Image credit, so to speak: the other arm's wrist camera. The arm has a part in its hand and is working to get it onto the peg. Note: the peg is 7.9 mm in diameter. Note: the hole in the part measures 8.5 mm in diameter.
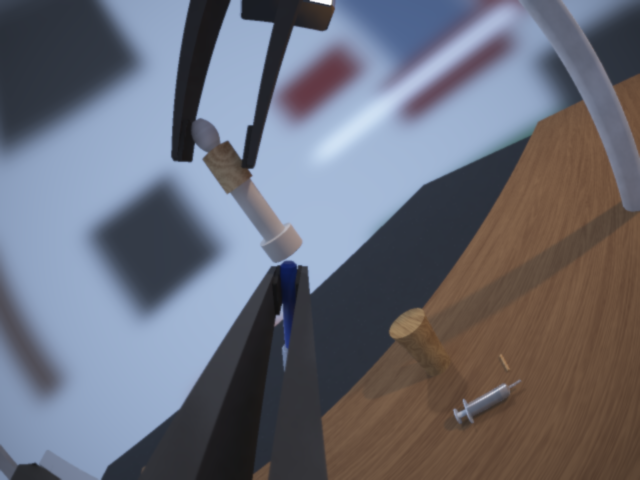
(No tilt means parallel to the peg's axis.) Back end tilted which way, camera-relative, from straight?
Toward the camera.

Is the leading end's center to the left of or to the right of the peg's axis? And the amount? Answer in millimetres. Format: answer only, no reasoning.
0.2 mm left

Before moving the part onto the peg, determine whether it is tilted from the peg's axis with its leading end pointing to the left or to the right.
Right

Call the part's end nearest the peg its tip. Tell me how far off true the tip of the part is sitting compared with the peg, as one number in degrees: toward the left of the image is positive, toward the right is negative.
-32.9°
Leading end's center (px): (287, 251)
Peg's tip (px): (288, 262)
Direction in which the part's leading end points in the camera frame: [0.53, 0.78, 0.33]
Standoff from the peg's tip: 4.9 mm
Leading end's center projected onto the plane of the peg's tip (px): (288, 261)
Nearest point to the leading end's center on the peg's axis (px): (288, 252)
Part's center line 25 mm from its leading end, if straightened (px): (286, 197)
